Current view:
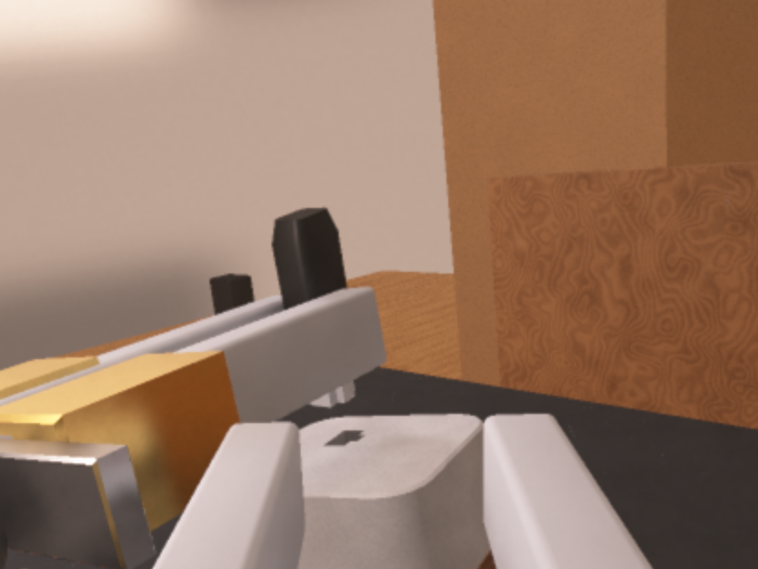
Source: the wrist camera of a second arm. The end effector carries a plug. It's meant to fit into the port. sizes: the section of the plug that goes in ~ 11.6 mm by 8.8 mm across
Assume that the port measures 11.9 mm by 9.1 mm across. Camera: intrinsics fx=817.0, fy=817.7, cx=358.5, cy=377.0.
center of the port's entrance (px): x=343, y=438
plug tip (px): x=333, y=398
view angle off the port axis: 72.5 degrees
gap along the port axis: 11 mm
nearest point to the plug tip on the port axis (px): x=335, y=399
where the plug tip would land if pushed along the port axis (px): x=341, y=436
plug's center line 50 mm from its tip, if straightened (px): x=296, y=213

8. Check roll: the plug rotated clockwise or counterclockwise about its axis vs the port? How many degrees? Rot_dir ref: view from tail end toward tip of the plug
clockwise, 6.1 degrees

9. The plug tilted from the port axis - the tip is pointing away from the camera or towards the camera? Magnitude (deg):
away, 7.9 degrees

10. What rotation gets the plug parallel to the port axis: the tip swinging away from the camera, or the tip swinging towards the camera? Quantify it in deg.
towards, 7.9 degrees

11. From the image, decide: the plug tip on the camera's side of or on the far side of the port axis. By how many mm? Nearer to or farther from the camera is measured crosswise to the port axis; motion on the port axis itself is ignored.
far side, 2 mm

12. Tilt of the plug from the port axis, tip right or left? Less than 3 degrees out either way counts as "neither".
neither
